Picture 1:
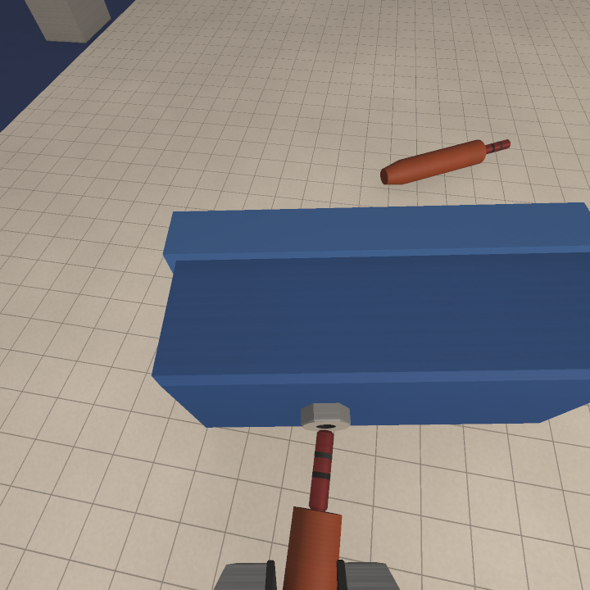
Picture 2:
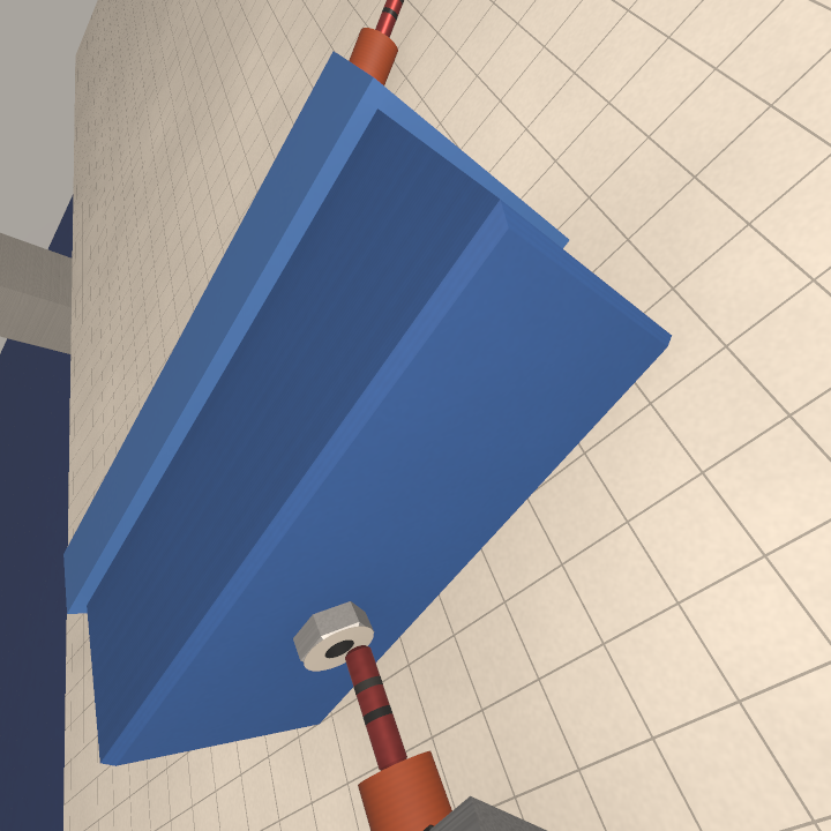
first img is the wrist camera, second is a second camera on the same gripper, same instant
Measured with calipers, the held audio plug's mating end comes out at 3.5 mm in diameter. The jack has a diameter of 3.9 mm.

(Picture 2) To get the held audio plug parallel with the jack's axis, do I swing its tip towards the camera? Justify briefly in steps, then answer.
Tip at (356,649)
10 mm back along its center line: (383,731)
If it were straight, that would be at (388,725)
The difference has a component of 3.6 px away from the camera
At about 2.52 px/mm, that's 3.6 / 2.52 = 1.4 mm
Its back end leans asin(1.4 / 10) = 8° that way, so its tip points towards the camera
Answer: no

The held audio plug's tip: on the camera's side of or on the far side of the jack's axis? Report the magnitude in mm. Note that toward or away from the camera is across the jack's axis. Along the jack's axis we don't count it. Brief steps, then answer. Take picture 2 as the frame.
Picture 2: tip at (356,649), jack at (339,648)
Picture 1: tip at (325,431), jack at (325,426)
Let g be the gap along the axis, d the offset away from picture 2's camera, and s the offset to the right in picture 2
s ≈ 1.9 mm
In picture 2 it looks 1.0 mm out along the axis: 0.92 g + 0.4 d - 0.01 s = 1.0
In picture 1 it looks -0.1 mm across the axis (right is positive): -0.76 d + 0.64 s = -0.1
Solving: g = 0.4 mm, d = 1.7 mm
Answer: far side, 1.7 mm

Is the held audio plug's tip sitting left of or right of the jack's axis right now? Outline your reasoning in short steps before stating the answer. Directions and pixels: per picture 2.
Tip at (356,649), jack at (339,648)
Gap along the axis ≈ 0.3 mm
Pushed straight in, it lands at (355,646)
Its miss has a component of 15.7 px right
Scale that way ≈ 8.15 px/mm
Offset = 15.7 / 8.15 = 1.9 mm
Answer: right

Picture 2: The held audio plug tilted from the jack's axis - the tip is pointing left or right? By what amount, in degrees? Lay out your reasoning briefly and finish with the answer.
Tip at (356,649)
10 mm back along its center line: (383,731)
If it were straight, that would be at (388,725)
The difference has a component of 7.0 px left
At about 8.8 px/mm, that's 7.0 / 8.8 = 0.8 mm
Its back end leans asin(0.8 / 10) = 5° that way, so its tip points right
Answer: right, 5 degrees

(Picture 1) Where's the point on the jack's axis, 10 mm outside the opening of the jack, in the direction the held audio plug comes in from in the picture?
(328,483)

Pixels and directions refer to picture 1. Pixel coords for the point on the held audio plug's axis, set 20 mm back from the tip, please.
(313,550)

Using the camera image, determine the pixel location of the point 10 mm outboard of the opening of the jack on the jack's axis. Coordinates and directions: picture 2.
(370,727)

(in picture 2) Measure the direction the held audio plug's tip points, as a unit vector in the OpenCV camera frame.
[-0.37, -0.75, 0.54]

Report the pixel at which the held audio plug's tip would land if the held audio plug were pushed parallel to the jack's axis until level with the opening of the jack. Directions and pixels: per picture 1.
(325,429)

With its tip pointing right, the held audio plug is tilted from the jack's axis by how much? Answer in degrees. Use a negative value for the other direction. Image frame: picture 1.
9

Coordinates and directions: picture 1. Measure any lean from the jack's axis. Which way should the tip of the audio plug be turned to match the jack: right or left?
Left
